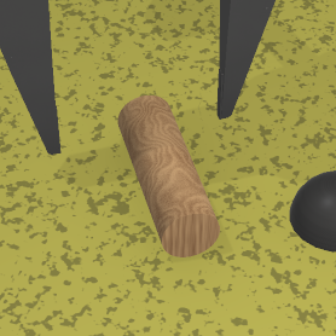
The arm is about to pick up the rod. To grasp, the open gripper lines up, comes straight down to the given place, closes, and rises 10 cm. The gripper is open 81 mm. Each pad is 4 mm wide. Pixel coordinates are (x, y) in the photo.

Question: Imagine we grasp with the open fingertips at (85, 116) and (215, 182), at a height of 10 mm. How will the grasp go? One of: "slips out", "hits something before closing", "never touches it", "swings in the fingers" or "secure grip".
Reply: secure grip
